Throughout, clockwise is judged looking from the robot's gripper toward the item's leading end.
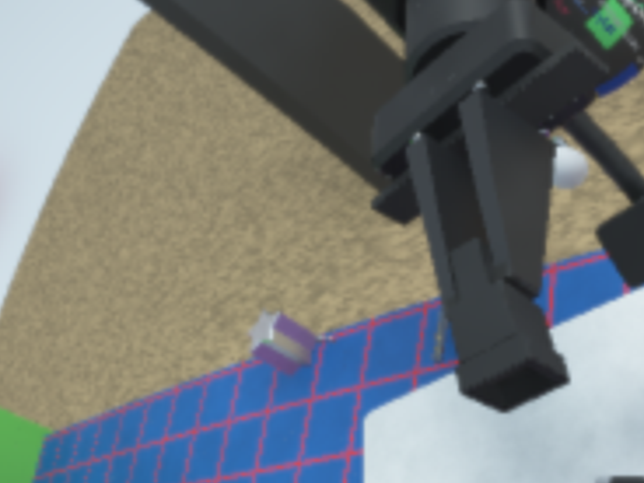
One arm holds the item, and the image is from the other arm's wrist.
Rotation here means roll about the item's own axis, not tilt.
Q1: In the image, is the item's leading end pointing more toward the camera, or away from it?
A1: toward

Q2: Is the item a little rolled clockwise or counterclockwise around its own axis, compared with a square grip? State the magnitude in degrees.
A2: 12.2° counterclockwise
